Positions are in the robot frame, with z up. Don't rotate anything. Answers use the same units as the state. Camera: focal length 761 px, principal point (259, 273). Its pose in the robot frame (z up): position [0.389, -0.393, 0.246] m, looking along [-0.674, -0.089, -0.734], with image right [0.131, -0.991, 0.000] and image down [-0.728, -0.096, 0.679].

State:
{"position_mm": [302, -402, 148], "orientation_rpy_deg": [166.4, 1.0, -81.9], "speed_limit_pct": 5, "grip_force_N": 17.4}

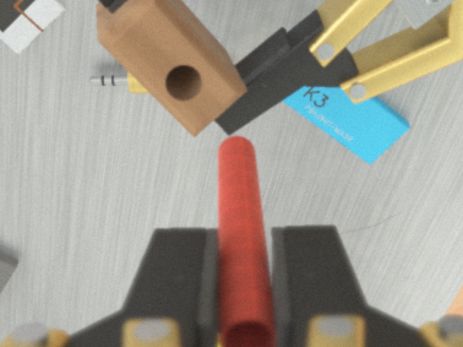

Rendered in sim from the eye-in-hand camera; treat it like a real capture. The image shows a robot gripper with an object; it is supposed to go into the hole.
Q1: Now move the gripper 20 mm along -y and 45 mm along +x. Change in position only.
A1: [45, -20, 0]
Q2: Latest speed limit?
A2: 5%
